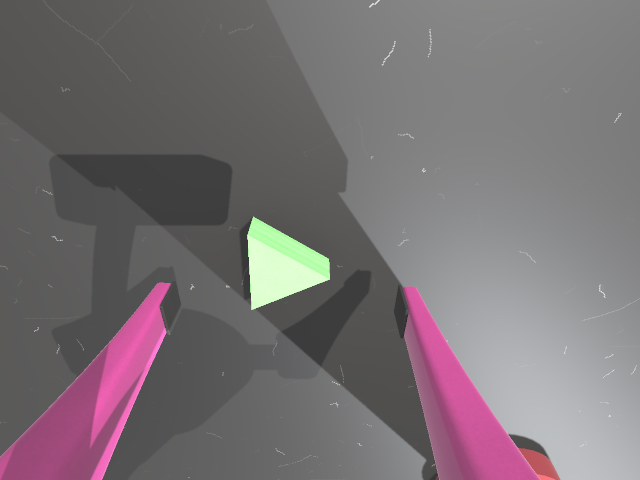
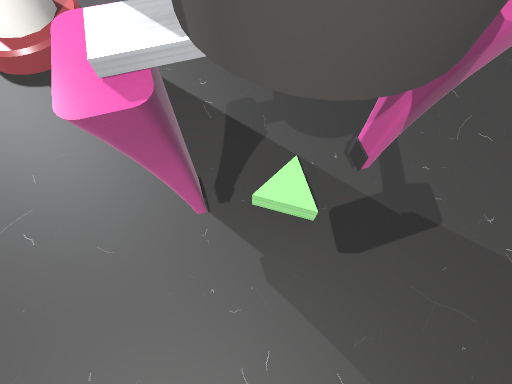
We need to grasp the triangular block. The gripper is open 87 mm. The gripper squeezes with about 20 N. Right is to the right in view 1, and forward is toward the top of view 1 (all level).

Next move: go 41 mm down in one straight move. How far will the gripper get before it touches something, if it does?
About 31 mm
